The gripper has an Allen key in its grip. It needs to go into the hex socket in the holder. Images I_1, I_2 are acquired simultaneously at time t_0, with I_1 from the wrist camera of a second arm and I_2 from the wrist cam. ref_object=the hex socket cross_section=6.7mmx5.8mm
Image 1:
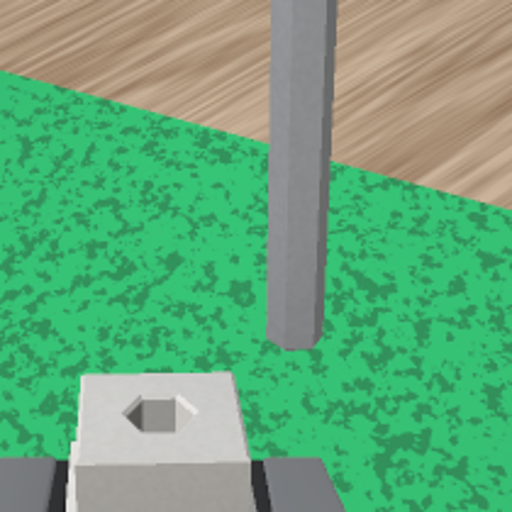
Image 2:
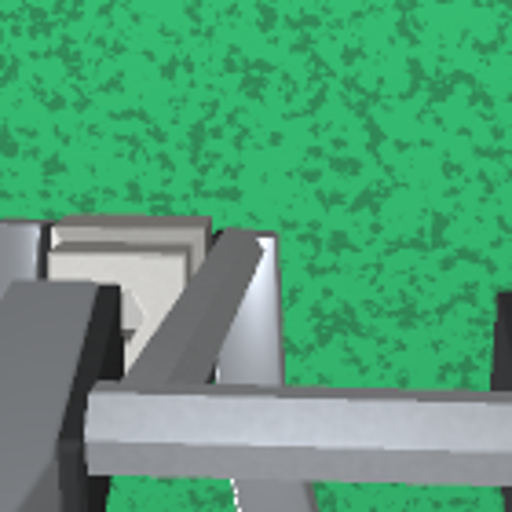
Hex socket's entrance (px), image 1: (160, 412)
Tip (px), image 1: (294, 339)
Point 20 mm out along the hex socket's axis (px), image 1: (161, 225)
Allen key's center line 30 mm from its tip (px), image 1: (302, 57)
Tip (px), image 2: (239, 249)
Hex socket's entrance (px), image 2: (116, 317)
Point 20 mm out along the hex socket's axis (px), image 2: (89, 358)
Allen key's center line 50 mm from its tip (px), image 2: (182, 351)
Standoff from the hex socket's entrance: 3.0 mm
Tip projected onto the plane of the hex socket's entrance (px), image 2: (240, 245)
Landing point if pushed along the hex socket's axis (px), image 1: (292, 363)
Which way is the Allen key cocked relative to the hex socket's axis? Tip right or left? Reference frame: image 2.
Right
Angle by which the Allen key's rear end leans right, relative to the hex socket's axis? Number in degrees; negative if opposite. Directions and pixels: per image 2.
-2
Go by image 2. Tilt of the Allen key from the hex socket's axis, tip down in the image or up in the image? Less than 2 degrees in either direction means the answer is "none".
none
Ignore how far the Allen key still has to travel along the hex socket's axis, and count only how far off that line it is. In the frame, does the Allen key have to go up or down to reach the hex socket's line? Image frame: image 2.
It has to go down in the frame.
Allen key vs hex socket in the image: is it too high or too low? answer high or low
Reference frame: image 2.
high
